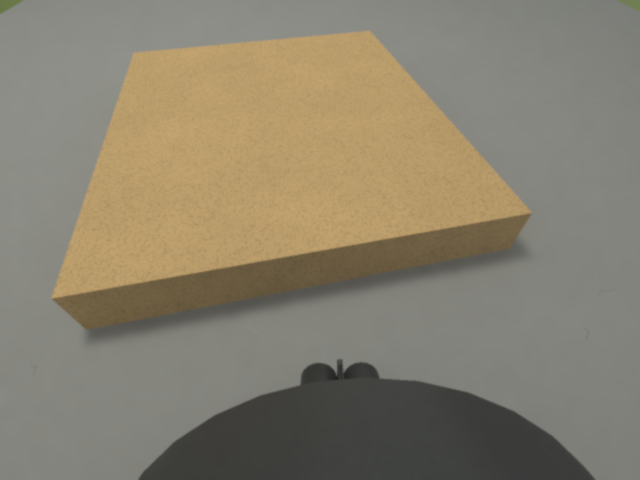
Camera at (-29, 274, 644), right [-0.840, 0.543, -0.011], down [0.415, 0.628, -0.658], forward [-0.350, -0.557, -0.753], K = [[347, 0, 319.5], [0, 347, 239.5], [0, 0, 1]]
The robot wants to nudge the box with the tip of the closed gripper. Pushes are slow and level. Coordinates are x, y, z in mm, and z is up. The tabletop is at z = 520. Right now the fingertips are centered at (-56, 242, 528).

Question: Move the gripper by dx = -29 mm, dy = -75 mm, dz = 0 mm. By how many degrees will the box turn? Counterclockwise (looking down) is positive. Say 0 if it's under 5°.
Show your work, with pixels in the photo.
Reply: The push goes from (339, 375) to (298, 210).
In the photo, it goes mostly up.
The center of mass is at (277, 127). Projected to the push's height, it's at (278, 132).
The push's line passes through the center of mass.
Pushing up, through the center of mass, slides it with almost no turn.
Answer: 0

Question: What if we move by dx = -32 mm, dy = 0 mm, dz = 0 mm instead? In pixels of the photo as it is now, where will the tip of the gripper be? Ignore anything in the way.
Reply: (412, 326)

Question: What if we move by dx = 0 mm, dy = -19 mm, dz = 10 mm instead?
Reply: (308, 318)
